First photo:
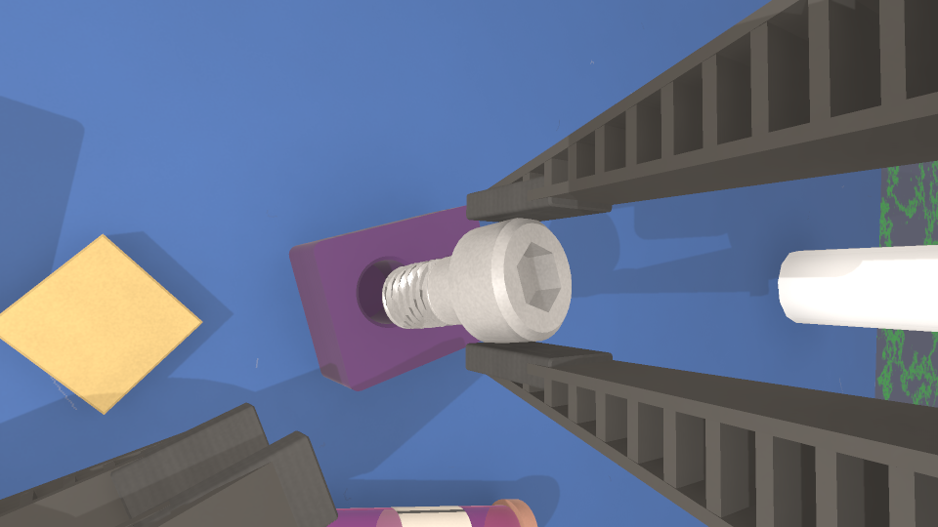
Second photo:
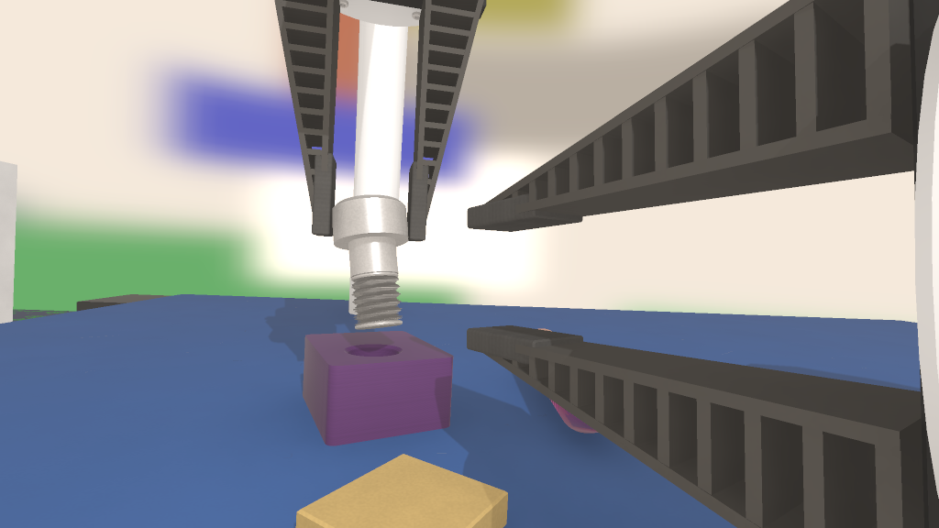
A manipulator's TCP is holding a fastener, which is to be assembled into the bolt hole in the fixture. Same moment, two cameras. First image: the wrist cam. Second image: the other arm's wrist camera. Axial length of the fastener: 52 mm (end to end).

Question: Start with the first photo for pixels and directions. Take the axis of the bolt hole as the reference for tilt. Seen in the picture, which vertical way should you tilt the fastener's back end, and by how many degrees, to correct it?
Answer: Down, 7.7°
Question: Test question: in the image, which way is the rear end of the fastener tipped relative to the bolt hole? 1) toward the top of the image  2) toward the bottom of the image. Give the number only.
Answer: 1
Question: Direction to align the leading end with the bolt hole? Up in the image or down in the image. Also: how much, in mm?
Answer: Up, 1.6 mm
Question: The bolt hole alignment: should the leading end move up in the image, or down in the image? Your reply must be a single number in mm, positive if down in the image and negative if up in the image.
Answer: -1.6
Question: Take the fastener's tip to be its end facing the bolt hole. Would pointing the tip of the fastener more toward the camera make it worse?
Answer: Yes
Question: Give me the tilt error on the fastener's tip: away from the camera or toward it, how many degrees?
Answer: Toward the camera, 12.2°
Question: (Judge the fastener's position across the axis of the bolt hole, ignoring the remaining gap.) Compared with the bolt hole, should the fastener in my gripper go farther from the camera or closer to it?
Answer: It should go closer to the camera.
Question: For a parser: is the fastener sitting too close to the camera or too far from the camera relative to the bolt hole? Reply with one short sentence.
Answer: It is too far from the camera.
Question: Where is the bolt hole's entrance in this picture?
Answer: [390, 291]
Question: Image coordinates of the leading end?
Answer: [406, 297]
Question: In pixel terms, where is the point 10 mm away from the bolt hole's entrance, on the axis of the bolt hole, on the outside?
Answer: [404, 292]
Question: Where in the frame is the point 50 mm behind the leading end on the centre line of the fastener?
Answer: [534, 278]
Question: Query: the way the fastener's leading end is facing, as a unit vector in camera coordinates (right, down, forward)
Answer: [-0.71, 0.14, 0.69]
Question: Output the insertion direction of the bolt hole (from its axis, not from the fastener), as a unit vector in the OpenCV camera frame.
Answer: [-0.54, 0.02, 0.84]
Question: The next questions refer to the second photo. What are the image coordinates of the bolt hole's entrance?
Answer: [373, 350]
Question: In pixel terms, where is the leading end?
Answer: [379, 326]
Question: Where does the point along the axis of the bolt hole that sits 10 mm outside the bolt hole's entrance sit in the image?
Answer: [375, 325]
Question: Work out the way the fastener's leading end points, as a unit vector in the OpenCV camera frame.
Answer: [0.12, 0.98, -0.17]
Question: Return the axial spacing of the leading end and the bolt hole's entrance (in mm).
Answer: 9.2 mm
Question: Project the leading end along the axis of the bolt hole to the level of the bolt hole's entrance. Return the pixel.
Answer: [378, 349]
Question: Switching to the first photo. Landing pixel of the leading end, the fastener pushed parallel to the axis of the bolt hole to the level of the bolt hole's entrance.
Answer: [393, 297]
